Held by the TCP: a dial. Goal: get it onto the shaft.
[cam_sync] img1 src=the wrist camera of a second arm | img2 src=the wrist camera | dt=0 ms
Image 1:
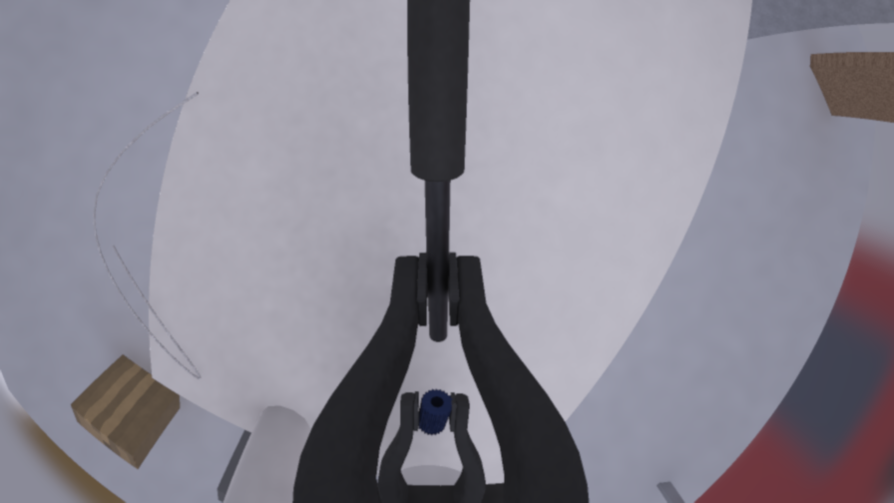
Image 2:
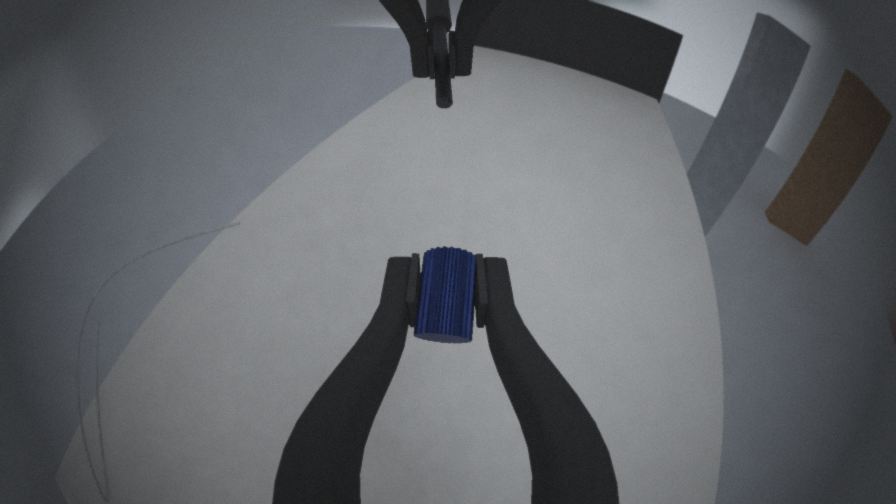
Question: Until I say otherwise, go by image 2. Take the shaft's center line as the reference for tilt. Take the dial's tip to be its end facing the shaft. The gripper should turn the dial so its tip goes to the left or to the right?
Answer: So the tip goes to the left.
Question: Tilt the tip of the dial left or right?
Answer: Left
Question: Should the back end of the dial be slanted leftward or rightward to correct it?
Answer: It should be slanted rightward.
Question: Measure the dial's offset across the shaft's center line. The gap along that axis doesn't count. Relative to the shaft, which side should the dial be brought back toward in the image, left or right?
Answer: Right
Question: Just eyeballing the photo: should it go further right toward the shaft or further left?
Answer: It should go further right.
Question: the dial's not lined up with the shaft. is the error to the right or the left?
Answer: to the left
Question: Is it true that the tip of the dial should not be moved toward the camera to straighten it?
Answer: No
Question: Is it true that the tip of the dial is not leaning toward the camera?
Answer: Yes
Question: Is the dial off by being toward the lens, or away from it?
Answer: Away from the lens, 4.3 mm.
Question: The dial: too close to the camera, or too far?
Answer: Too far
